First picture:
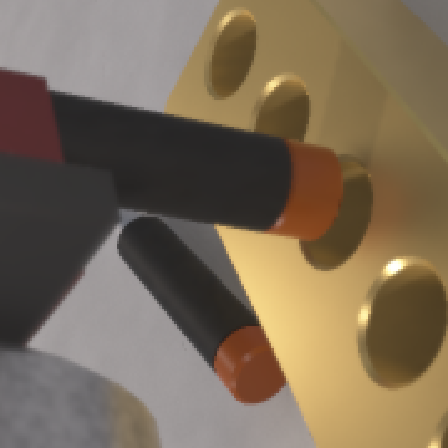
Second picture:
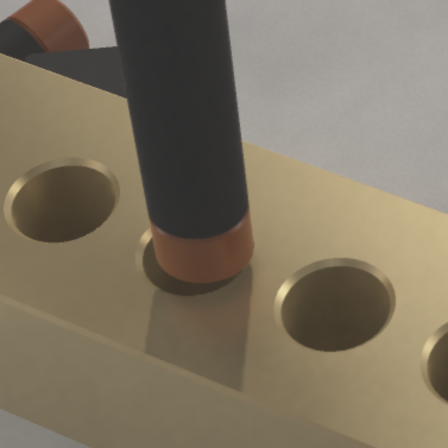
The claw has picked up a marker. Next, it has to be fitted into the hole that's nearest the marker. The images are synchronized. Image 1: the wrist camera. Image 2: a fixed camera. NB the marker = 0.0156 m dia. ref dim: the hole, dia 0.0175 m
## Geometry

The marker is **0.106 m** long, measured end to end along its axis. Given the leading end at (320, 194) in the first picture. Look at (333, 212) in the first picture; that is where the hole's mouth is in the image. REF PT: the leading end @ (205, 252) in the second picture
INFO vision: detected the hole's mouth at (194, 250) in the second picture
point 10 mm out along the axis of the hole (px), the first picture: (287, 200)
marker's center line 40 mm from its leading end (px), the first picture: (101, 152)
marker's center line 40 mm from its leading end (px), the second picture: (175, 51)
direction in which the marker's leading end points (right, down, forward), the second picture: [-0.06, 0.61, 0.79]
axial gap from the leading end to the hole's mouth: 2.0 mm
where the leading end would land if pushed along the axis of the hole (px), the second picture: (207, 260)
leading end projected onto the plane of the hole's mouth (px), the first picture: (329, 197)
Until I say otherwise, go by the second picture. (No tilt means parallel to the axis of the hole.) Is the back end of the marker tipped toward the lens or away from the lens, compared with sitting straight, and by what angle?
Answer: Away from the lens, 2°
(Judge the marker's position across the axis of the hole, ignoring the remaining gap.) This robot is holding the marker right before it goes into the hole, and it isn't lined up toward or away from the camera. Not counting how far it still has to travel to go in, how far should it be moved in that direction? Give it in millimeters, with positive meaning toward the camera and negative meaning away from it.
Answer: -2.8 mm
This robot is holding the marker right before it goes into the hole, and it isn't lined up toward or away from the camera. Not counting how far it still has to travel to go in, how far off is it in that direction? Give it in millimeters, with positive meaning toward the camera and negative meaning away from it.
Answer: +2.8 mm
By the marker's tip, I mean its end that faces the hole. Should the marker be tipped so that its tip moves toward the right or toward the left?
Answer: Its tip should move toward the right.
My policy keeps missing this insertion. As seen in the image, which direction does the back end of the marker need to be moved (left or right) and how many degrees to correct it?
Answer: Left, 6 degrees
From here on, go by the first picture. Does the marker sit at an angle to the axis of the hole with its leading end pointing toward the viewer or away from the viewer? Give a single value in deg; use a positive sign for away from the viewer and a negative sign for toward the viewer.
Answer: -5
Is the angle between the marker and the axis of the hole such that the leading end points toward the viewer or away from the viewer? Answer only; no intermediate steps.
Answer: toward
